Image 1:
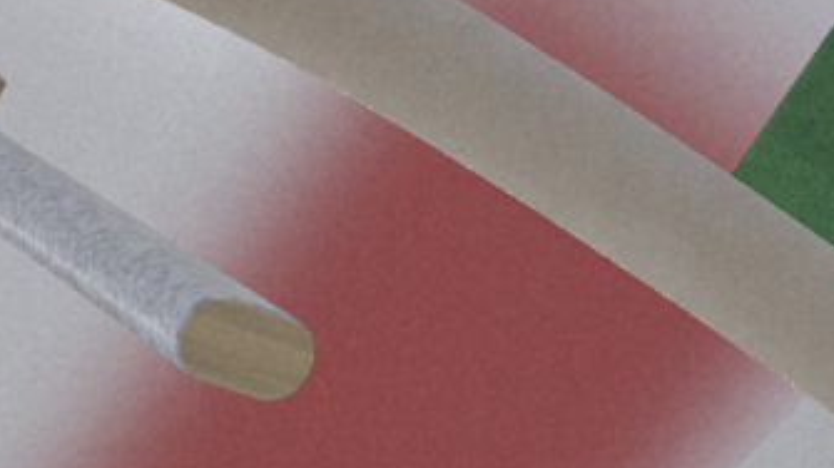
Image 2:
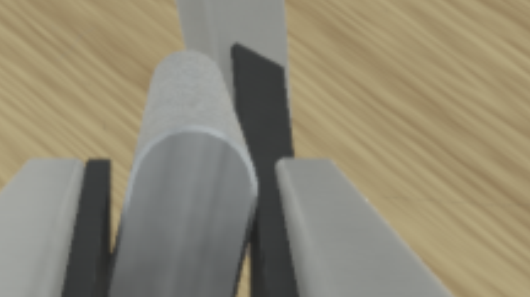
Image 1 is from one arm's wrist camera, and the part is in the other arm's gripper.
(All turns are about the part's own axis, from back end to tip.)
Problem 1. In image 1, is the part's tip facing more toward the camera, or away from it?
toward
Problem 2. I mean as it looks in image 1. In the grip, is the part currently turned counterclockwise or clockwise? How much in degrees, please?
counterclockwise, 13°
